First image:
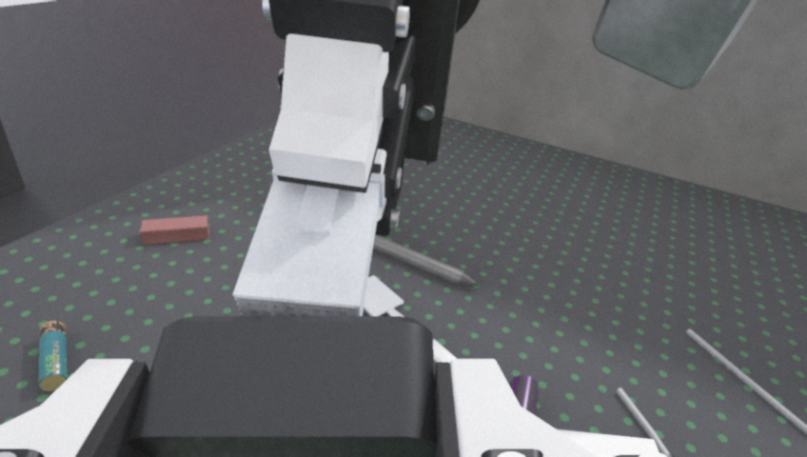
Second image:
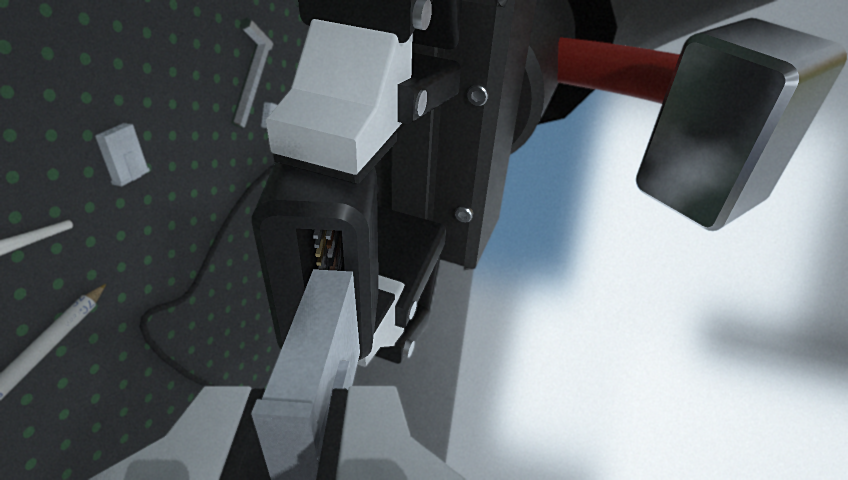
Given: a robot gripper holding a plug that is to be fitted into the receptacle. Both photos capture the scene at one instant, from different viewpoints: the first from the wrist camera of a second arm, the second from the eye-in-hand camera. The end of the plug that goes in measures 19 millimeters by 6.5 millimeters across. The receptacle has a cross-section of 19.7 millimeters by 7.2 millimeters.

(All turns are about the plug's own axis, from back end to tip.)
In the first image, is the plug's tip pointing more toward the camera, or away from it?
Toward
